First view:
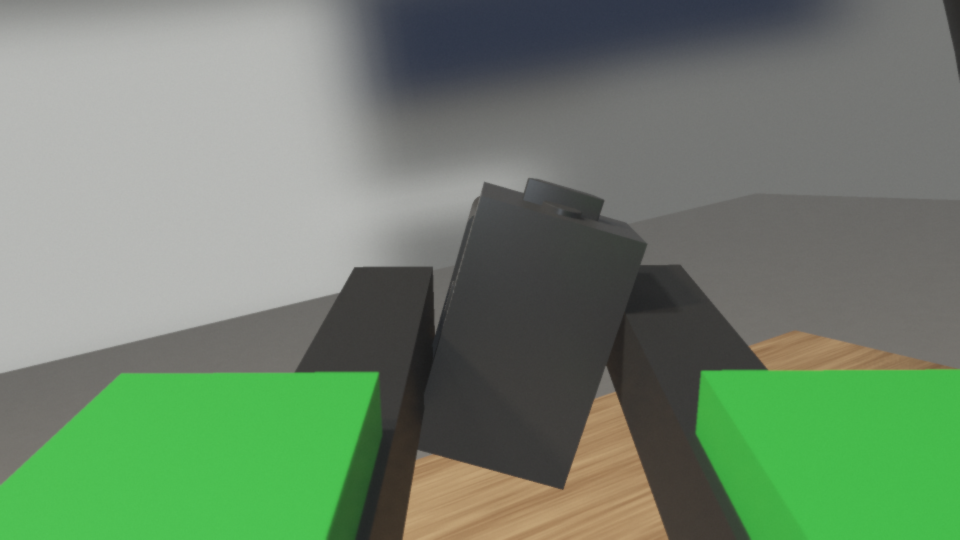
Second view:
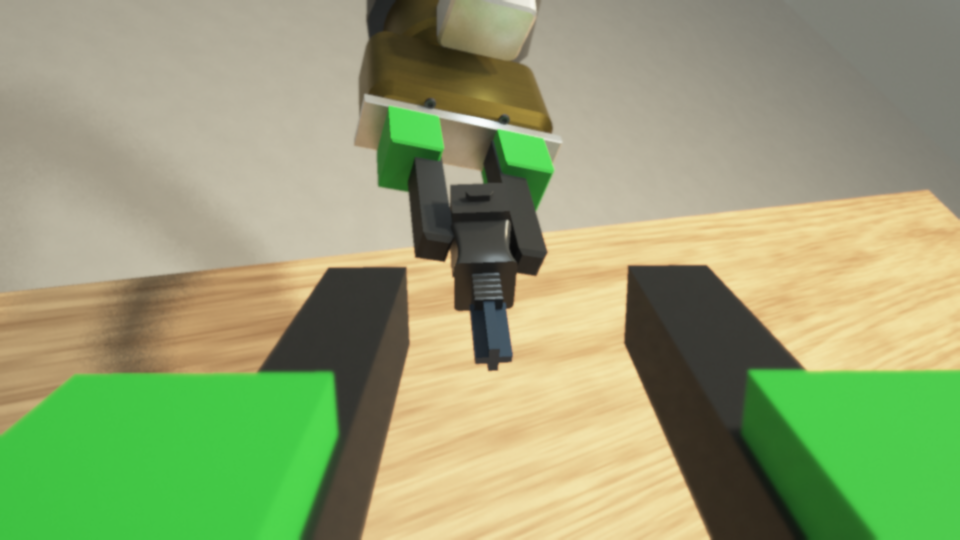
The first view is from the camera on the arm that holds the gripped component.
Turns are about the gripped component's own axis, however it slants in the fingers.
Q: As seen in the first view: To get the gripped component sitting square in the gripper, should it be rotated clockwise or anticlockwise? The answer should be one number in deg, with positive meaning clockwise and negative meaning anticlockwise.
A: -16
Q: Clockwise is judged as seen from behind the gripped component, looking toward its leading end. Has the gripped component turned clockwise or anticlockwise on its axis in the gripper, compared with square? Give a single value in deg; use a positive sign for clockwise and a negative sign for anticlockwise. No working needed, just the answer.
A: 16
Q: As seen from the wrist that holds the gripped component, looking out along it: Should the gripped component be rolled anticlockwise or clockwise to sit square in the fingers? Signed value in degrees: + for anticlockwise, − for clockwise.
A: 16
